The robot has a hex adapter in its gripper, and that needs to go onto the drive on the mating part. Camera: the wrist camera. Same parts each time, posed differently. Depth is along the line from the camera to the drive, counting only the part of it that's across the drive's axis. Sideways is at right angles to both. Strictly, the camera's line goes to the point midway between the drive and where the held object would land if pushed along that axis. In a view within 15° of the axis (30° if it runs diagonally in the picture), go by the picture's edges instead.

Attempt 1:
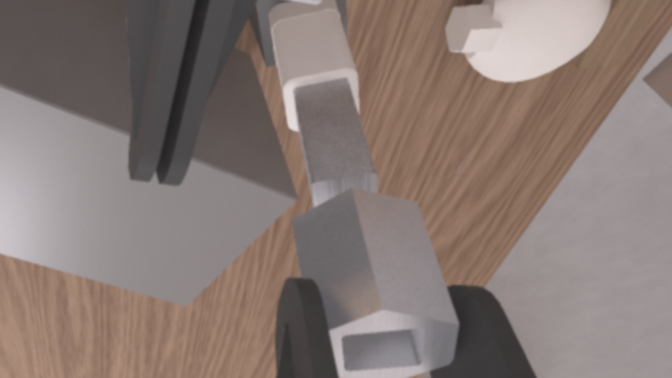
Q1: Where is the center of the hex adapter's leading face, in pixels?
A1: (353, 230)

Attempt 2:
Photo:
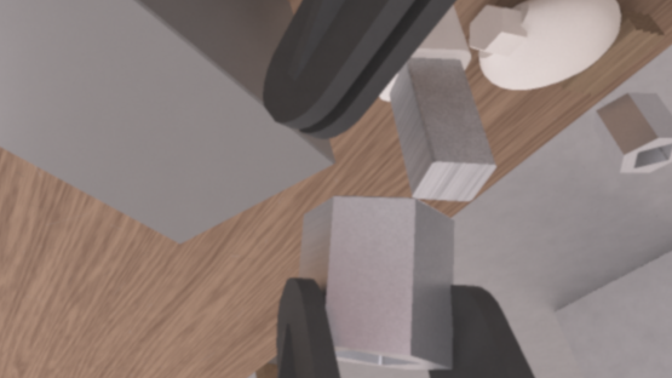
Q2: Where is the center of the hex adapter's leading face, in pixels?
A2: (375, 215)

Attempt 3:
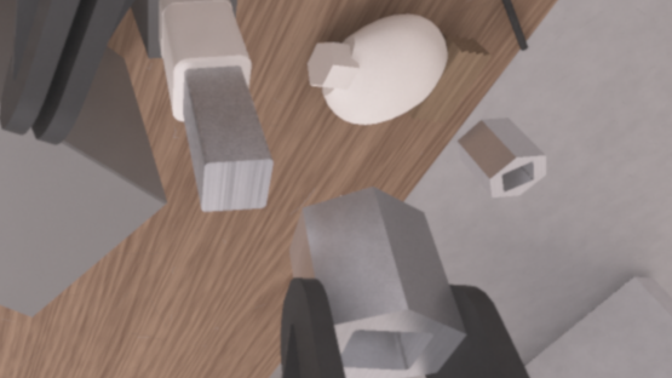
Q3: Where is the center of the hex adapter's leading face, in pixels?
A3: (353, 230)

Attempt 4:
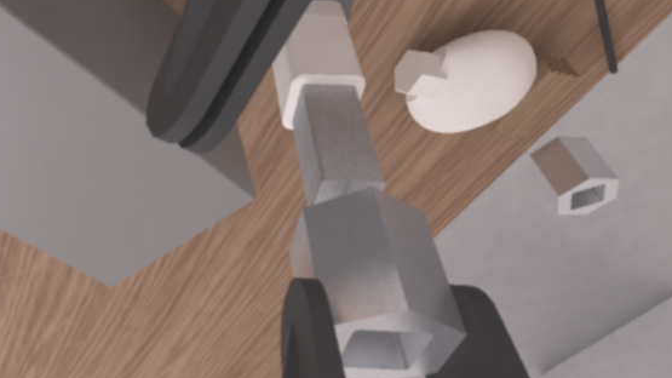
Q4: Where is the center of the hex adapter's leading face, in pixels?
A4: (353, 230)

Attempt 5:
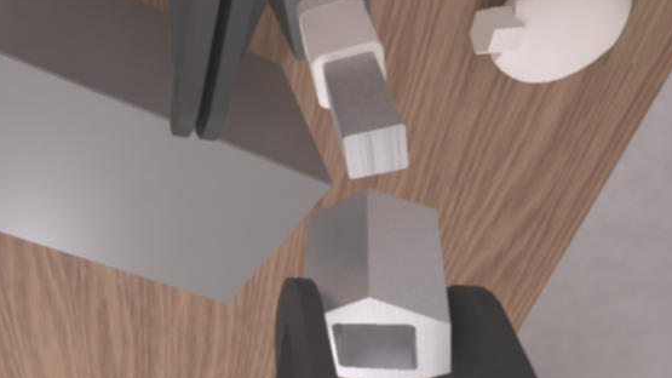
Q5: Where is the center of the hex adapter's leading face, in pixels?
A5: (372, 235)

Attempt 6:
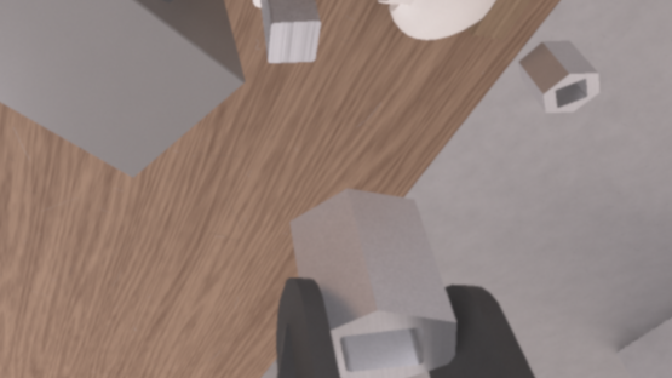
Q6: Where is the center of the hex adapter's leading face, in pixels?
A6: (353, 230)

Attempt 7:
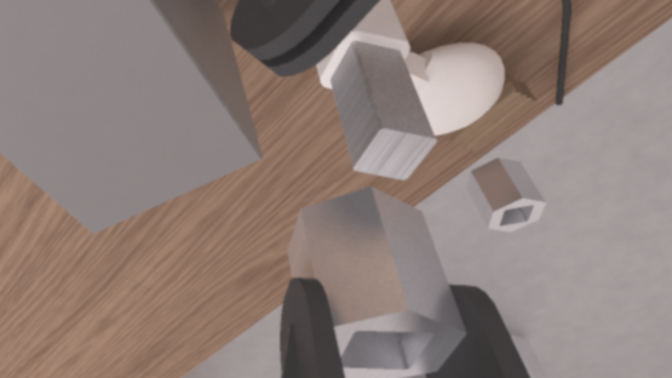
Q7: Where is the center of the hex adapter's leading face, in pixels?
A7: (351, 230)

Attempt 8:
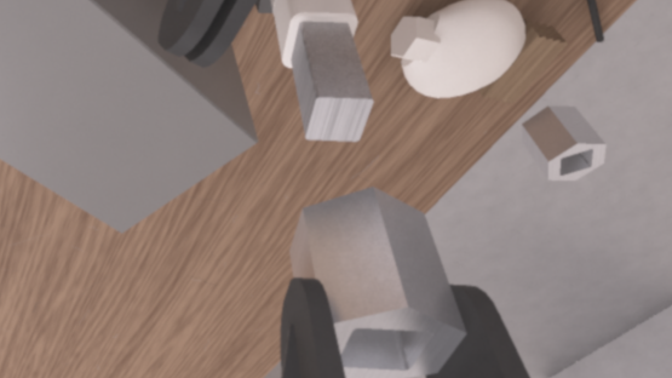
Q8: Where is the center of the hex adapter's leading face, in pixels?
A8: (353, 231)
